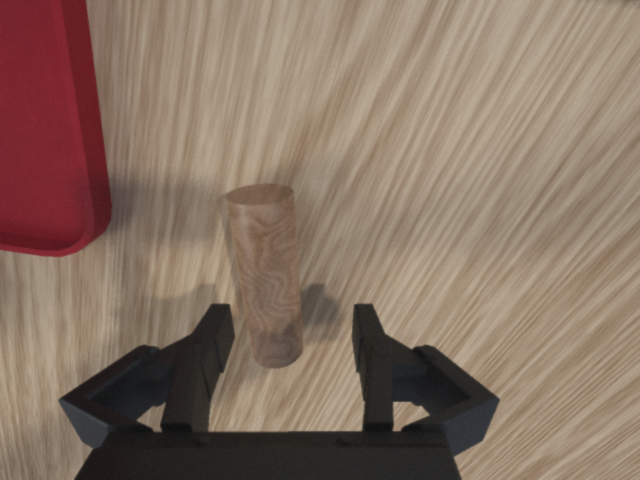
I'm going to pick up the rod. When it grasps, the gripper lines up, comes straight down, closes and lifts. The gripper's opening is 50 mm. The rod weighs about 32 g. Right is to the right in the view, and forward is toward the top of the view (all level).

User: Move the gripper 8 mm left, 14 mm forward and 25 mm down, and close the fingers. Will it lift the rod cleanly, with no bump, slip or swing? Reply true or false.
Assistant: true
